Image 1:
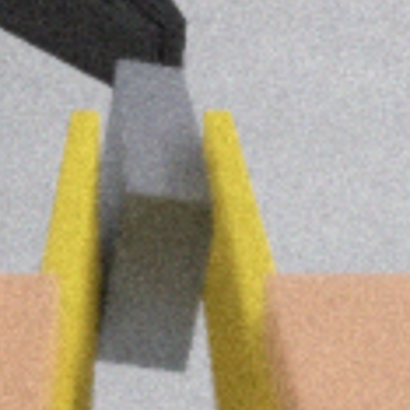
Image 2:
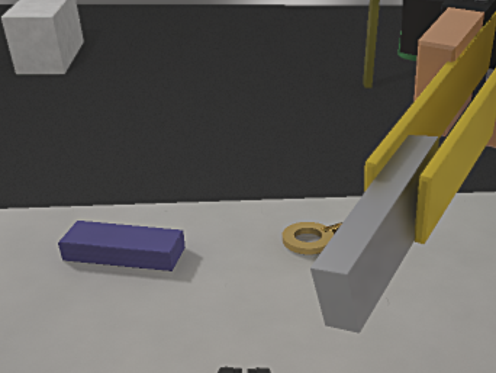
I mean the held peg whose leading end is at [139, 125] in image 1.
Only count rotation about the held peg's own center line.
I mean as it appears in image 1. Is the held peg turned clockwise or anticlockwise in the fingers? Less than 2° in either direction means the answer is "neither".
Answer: clockwise
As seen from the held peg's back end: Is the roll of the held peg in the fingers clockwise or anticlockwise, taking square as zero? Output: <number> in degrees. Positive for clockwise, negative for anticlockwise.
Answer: 10
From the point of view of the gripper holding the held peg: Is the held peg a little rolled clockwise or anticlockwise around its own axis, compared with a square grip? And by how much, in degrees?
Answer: 10° clockwise
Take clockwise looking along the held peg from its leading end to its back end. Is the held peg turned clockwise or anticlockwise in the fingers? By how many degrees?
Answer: 10° anticlockwise
